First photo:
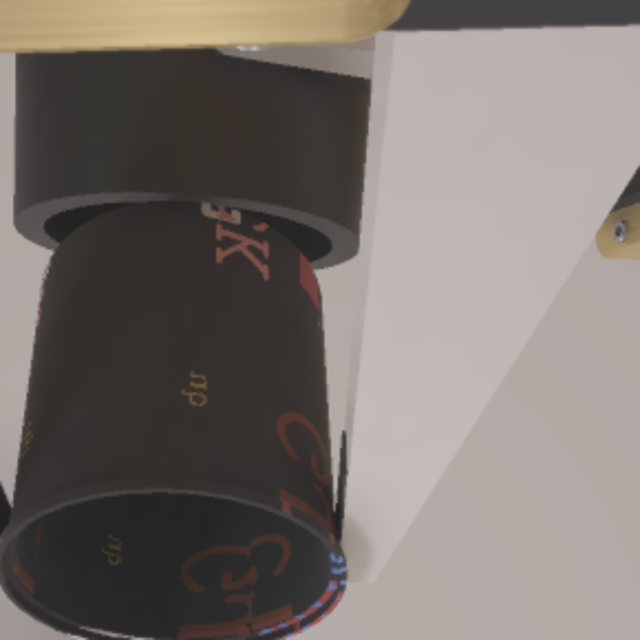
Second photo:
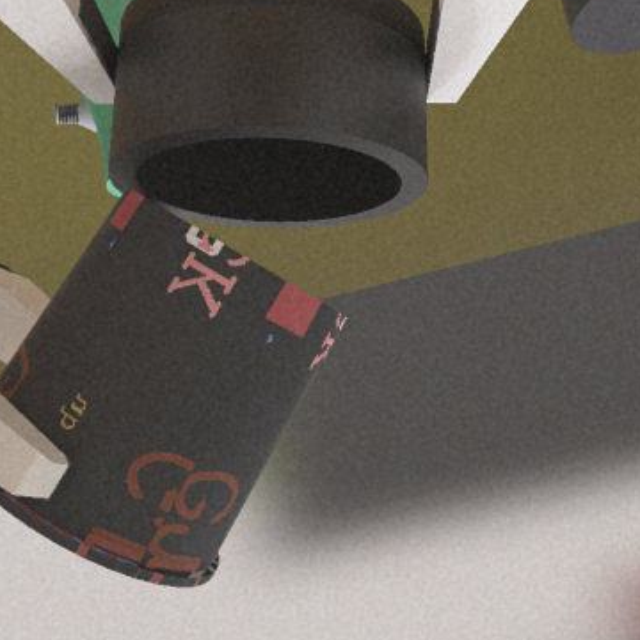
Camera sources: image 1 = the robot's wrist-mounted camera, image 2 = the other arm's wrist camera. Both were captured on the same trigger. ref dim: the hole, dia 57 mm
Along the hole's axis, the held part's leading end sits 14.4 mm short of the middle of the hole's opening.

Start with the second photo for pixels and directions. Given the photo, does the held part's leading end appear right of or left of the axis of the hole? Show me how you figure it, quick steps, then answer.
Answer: Leading end at x=238, y=253, hole at x=270, y=185
Gap along the axis ≈ 14.4 mm
Pushed straight in, it lands at x=240, y=189
Its miss has a component of 29.5 px left
Scale that way ≈ 4.61 px/mm
Offset = 29.5 / 4.61 = 6.4 mm
=> Left
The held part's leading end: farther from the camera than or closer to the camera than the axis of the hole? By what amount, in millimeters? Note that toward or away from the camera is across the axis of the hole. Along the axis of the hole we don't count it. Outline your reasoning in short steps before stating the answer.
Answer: The second photo: leading end at x=238, y=253, hole at x=270, y=185
The first photo: leading end at x=182, y=310, hole at x=189, y=240
Let g be the gap along the axis, d the offset away from the second photo's camera, and s the offset to the right in the second photo
s ≈ -6.4 mm
In the second photo it looks 14.7 mm out along the axis: 0.95 g + 0.31 d + 0.01 s = 14.7
In the first photo it looks -0.8 mm across the axis (right is positive): -0.92 d - 0.38 s = -0.8
Solving: g = 14.4 mm, d = 3.5 mm
=> 3.5 mm farther
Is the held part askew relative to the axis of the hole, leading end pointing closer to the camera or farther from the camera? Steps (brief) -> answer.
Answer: If it were straight, the held part would be seen about 76° from end-on
It's seen about 90° from end-on
Its rear end leans 90 - 76 = 14° farther from the camera, so its leading end points closer to the camera
=> Closer
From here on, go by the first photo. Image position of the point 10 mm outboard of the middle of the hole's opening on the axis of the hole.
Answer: x=186, y=293
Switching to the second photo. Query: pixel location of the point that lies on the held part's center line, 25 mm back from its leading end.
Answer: x=176, y=354
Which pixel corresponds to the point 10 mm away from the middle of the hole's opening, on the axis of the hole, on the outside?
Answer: x=269, y=230
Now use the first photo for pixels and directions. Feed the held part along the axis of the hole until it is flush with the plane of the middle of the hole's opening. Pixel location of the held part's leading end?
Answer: x=185, y=231
